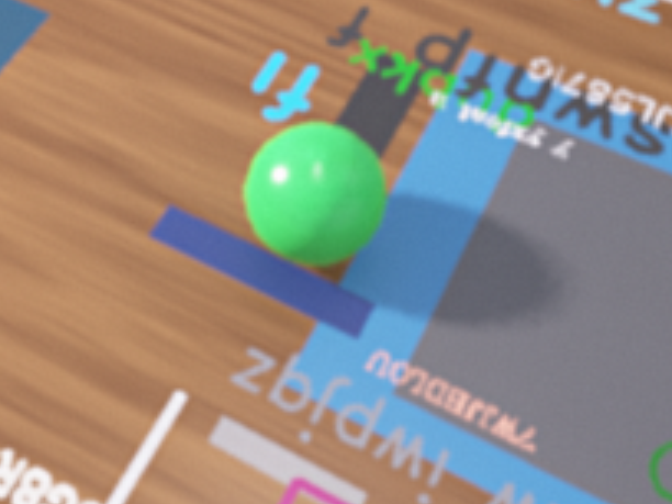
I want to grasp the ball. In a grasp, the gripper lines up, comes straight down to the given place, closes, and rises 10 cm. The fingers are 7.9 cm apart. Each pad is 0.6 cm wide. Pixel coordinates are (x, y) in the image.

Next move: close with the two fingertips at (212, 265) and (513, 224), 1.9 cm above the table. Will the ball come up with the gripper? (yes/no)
no
